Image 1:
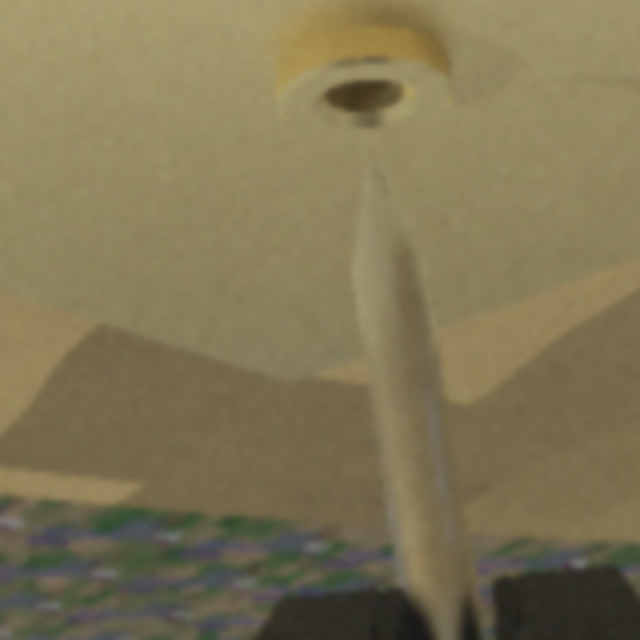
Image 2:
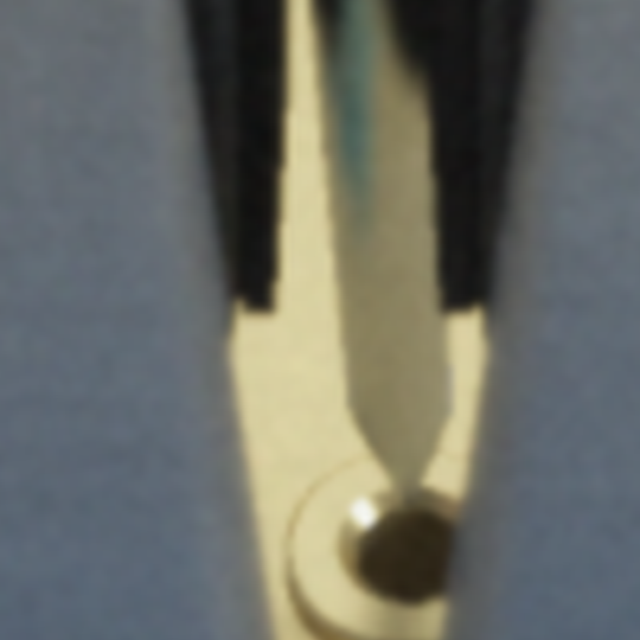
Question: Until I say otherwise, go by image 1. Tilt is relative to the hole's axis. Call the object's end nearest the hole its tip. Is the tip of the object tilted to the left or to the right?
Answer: The tip is tilted to the left.

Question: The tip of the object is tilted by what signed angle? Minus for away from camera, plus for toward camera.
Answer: +5°
